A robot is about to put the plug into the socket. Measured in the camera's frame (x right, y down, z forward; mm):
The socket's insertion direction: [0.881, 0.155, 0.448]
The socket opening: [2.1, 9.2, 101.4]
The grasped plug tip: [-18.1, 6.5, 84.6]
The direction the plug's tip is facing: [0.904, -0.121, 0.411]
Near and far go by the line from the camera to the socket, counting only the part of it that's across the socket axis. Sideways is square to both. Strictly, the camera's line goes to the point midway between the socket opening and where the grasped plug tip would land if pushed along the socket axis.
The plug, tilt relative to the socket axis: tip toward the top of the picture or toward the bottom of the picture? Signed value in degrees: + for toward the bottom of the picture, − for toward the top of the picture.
-16

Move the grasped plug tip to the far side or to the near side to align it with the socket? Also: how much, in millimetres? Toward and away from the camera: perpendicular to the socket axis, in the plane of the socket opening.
5.9 mm to the far side

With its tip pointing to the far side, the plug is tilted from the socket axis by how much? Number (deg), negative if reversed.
-3

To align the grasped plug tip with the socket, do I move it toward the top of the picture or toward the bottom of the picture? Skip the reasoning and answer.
Up
